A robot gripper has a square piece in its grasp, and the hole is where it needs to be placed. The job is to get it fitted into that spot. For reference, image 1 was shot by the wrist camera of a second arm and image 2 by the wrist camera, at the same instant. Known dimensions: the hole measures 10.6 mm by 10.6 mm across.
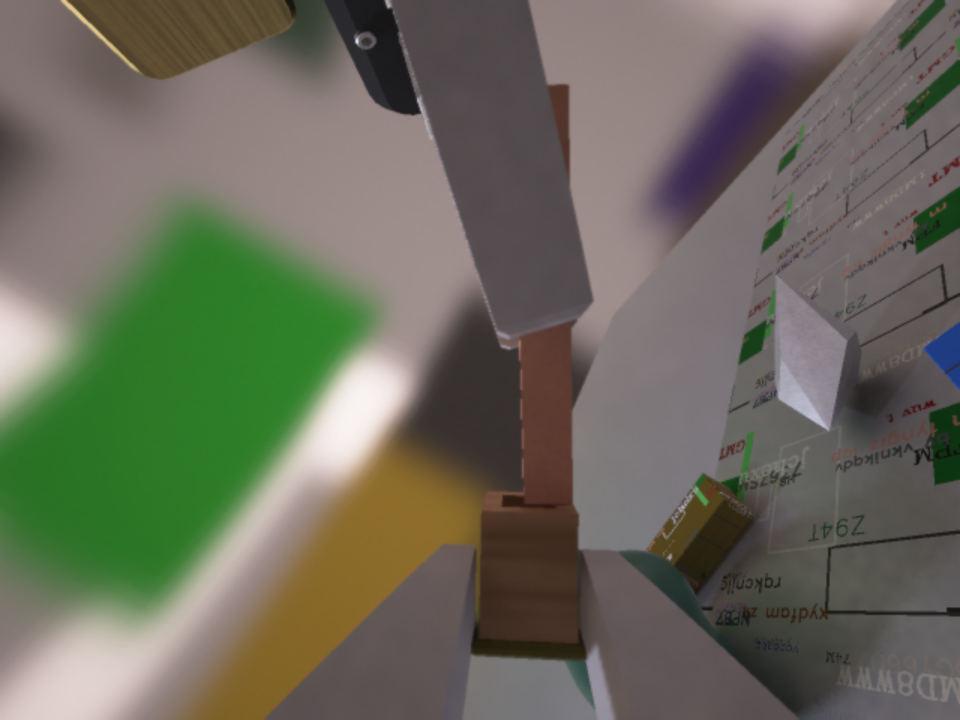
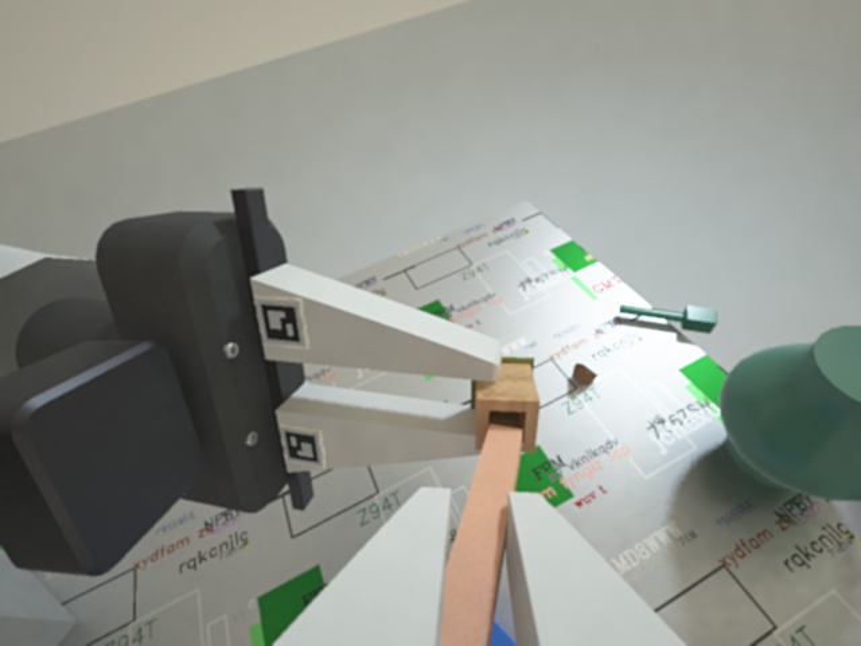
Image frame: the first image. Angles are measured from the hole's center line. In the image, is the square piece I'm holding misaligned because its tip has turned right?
Yes
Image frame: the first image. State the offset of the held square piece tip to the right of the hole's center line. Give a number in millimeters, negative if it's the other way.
4
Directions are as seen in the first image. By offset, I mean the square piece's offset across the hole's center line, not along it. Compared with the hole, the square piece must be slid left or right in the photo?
Left
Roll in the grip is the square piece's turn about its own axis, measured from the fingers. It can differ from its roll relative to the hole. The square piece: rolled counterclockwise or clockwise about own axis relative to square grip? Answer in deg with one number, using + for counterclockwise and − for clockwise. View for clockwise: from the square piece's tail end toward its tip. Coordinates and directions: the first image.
0
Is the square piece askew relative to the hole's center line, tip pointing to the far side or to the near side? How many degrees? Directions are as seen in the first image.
12 deg to the far side
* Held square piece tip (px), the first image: (546, 496)
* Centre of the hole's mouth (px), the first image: (528, 501)
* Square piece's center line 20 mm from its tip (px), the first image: (545, 399)
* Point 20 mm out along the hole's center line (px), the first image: (529, 402)
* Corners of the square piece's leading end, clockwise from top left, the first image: (525, 488), (565, 487), (570, 505), (526, 505)
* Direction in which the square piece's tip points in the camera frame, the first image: [0.04, 0.99, 0.14]
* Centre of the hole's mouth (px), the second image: (506, 426)
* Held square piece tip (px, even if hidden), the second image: (505, 439)
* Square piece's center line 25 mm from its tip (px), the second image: (491, 500)
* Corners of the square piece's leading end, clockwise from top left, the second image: (491, 425), (520, 429), (518, 453), (490, 449)
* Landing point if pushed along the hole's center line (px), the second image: (505, 437)
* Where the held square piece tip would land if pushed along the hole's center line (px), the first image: (546, 502)
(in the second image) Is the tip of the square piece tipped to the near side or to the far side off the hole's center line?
Far side
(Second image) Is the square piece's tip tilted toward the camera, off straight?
No.
